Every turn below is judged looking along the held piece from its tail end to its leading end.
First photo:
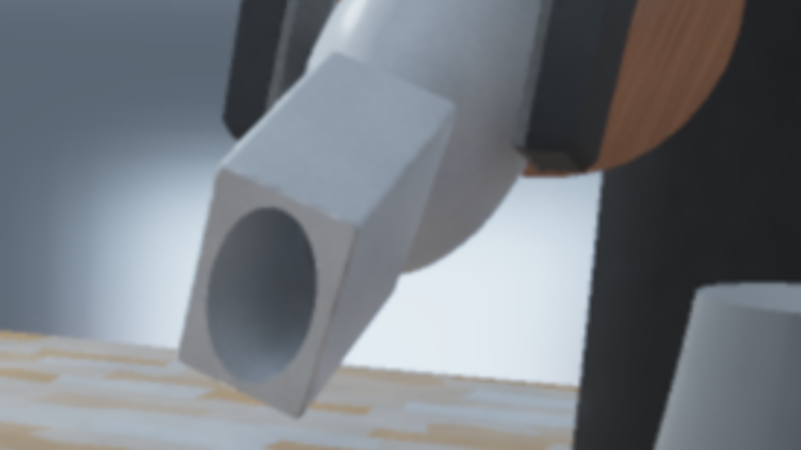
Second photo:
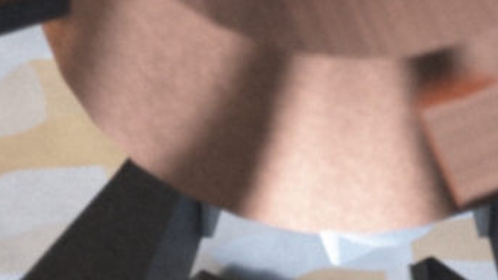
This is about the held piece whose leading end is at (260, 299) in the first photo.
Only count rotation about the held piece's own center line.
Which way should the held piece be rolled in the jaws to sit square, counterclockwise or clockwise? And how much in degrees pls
Clockwise, 23 degrees
